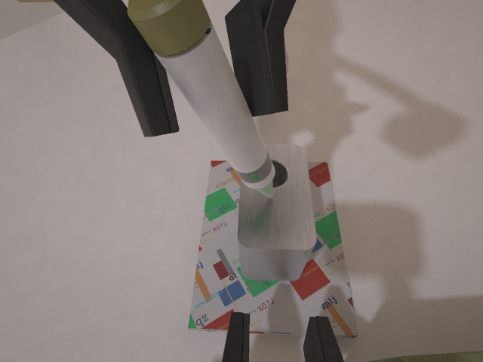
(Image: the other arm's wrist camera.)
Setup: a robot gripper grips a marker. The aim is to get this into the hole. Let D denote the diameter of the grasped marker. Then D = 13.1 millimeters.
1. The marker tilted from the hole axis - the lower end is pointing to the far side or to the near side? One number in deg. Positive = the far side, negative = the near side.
10
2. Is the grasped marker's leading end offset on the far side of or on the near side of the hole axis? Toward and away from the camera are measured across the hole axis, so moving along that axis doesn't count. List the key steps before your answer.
Lower end at [271, 197], hole at [270, 172]
Gap along the axis ≈ 0.6 mm
Pushed straight in, it lands at [271, 198]
Its miss has a component of 25.0 px to the near side
Scale that way ≈ 1.75 px/mm
Offset = 25.0 / 1.75 = 14.3 mm
Answer: Near side
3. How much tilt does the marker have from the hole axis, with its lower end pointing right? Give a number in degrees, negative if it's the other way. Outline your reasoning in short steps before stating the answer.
Lower end at [271, 197]
50 mm back along its center line: [234, 131]
If it were straight, that would be at [281, 108]
The difference has a component of 43.3 px left
At about 3.32 px/mm, that's 43.3 / 3.32 = 13.0 mm
Its upper end leans asin(13.0 / 50) = 15° that way, so its lower end points right
Answer: 15
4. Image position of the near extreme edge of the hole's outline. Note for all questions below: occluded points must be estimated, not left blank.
[269, 186]
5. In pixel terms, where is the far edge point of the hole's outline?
[272, 160]
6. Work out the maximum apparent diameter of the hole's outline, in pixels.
33
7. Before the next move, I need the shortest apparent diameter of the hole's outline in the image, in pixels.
26
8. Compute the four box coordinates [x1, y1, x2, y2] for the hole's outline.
[254, 160, 287, 186]
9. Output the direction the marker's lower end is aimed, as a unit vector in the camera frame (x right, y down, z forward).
[0.31, 0.44, 0.84]
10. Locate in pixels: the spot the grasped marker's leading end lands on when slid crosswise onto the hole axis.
[271, 172]
